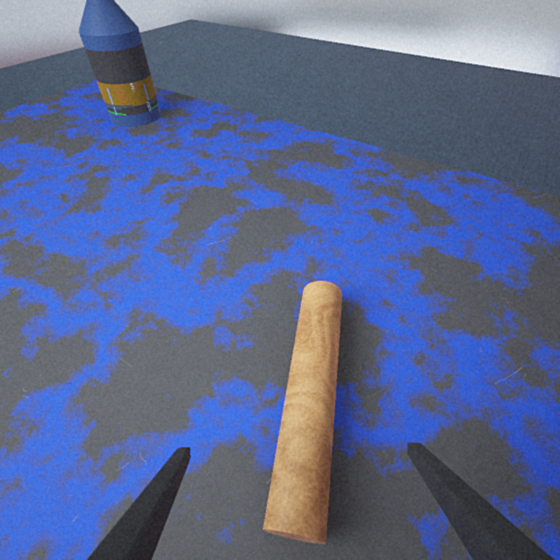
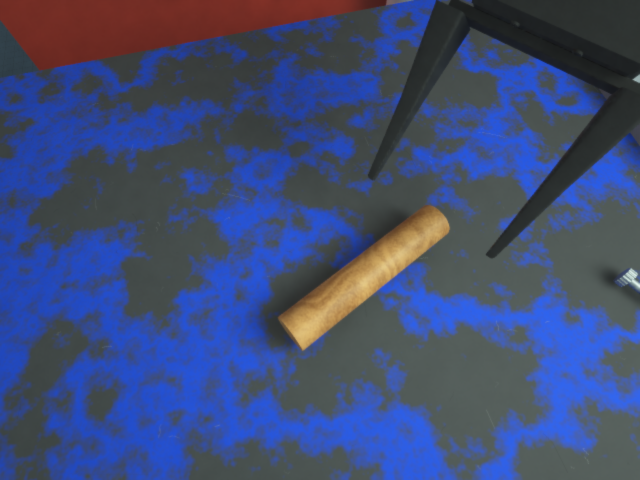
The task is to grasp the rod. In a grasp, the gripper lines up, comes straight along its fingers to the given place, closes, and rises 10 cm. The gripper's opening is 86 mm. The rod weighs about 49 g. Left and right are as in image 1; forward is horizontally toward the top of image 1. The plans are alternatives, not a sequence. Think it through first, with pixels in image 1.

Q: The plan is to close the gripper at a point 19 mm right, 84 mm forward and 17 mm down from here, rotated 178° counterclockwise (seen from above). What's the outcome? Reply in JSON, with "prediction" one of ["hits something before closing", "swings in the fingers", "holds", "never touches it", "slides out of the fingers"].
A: Open fingertips: [253, 305] and [394, 307]
Their height above the table: 34 mm
Way in: clear.
Between the pads: nothing. They close 7 mm short of it.
Answer: {"prediction": "never touches it"}

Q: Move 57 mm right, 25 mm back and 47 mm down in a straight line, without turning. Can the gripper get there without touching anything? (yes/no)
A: Path of the gripper's tip: [299, 450] to [423, 539]
Height above the table: 51 mm to 4 mm
After 46 mm, a finger hits the rod at [274, 512].
Answer: no
